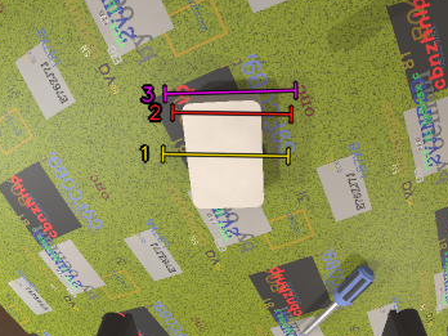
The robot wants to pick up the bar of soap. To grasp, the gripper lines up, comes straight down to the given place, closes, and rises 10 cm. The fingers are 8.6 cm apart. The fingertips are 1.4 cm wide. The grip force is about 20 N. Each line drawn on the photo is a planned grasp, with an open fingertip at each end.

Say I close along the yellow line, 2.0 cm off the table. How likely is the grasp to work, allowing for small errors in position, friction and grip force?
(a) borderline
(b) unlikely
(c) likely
c
